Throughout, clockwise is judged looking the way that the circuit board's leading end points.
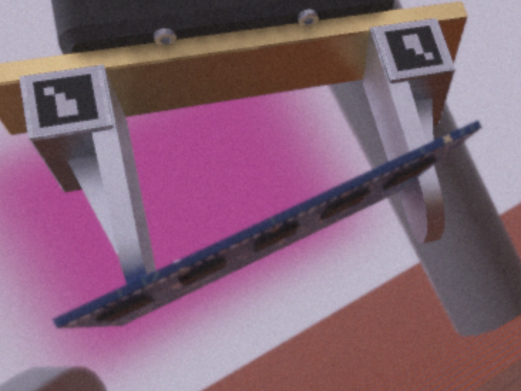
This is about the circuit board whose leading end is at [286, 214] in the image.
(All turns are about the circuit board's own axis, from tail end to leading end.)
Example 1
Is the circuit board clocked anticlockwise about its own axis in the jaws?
No
